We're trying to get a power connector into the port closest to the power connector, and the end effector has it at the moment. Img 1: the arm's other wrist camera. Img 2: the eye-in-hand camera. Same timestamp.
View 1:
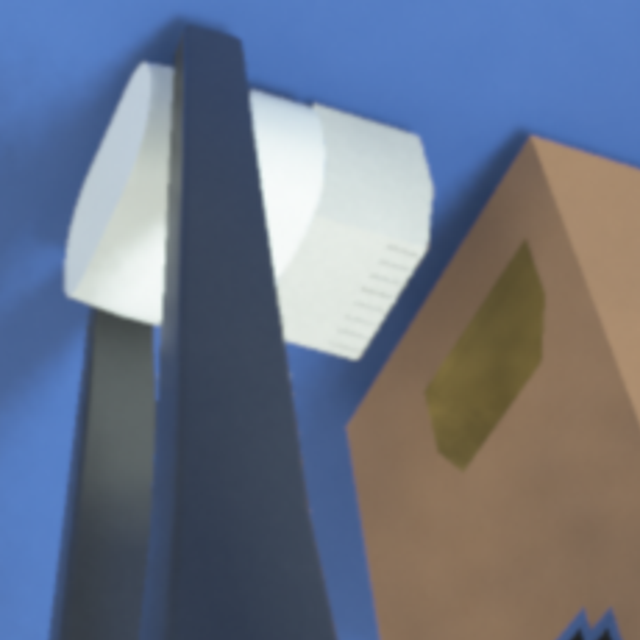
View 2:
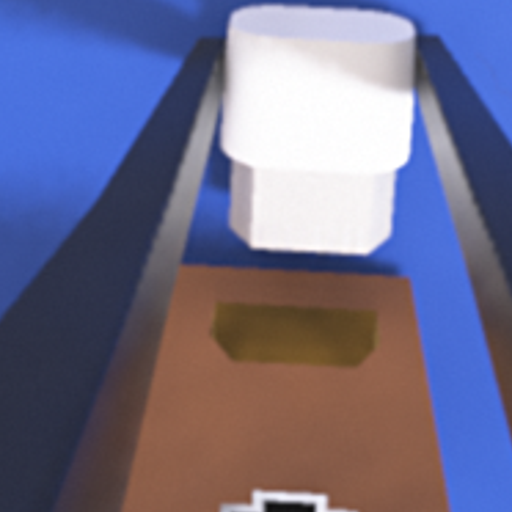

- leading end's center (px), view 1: [382, 259]
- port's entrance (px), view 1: [486, 366]
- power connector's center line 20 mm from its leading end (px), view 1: [207, 209]
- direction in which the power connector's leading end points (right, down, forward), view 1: [0.93, 0.29, 0.22]
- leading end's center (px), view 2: [309, 228]
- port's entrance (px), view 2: [295, 333]
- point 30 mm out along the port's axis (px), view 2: [306, 130]
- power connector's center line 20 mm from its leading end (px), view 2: [317, 98]
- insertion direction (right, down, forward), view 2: [-0.05, 0.97, 0.24]
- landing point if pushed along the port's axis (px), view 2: [305, 294]
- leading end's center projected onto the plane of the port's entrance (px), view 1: [472, 285]
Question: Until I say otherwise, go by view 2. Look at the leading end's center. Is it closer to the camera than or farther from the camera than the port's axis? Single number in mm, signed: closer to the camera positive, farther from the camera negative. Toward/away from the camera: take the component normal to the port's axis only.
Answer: -10.7
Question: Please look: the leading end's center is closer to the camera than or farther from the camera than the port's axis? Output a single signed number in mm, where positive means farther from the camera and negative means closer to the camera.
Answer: 10.7
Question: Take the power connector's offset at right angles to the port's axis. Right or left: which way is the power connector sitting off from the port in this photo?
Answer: right
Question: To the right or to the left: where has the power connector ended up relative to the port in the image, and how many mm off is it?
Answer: To the right, 1.2 mm
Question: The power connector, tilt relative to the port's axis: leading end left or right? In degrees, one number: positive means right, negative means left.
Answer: 0
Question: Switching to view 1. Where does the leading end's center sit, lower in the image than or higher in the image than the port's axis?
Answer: higher
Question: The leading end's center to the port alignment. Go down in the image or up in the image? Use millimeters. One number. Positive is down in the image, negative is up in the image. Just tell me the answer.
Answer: 7.7
